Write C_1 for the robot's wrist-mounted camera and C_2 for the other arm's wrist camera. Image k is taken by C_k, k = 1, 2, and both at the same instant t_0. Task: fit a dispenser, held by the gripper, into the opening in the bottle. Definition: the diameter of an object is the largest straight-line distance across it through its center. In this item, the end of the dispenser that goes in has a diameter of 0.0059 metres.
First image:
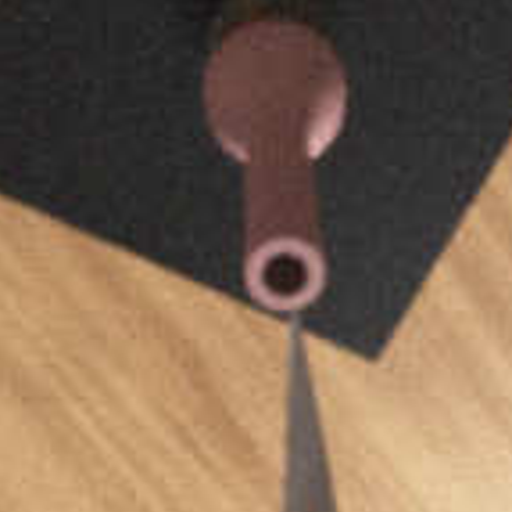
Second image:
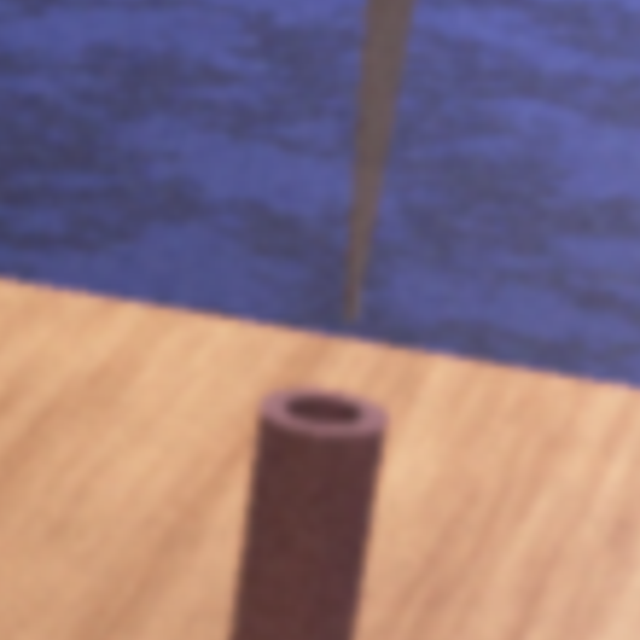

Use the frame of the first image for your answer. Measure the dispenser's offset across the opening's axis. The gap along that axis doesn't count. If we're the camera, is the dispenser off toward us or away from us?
away from us

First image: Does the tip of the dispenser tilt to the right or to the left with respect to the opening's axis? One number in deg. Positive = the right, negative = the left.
0

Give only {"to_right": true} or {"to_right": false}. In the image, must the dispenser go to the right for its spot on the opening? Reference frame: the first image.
{"to_right": false}

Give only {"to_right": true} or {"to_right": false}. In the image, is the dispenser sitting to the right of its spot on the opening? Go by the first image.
{"to_right": true}
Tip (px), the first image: (295, 316)
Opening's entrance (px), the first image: (285, 275)
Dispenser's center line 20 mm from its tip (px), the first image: (300, 390)
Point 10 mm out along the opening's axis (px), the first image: (287, 309)
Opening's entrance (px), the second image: (324, 410)
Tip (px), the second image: (349, 321)
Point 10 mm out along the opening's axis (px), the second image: (340, 293)
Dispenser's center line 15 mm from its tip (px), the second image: (372, 142)
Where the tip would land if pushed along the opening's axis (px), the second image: (338, 400)
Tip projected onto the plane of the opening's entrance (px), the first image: (293, 293)
